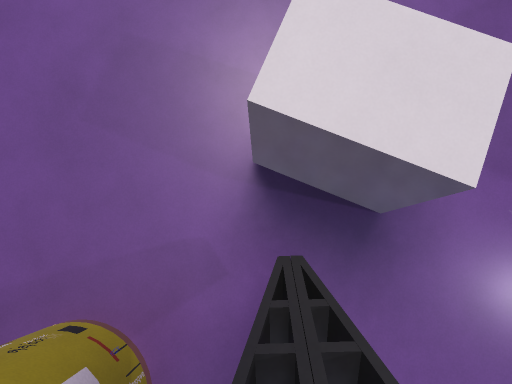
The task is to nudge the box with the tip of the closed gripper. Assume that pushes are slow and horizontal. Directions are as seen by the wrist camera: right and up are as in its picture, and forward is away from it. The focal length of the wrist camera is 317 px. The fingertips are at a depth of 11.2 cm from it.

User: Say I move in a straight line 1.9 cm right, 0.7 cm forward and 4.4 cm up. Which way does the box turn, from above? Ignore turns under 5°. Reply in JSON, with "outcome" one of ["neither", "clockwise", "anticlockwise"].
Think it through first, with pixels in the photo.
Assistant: The push goes from [289, 274] to [337, 151].
In the photo, it goes mostly up.
The center of mass is at [351, 119].
The push's line passes through the center of mass.
Pushing up, through the center of mass, slides it with almost no turn.
Answer: {"outcome": "neither"}

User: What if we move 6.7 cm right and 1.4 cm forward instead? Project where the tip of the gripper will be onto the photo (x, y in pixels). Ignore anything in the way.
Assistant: [456, 265]
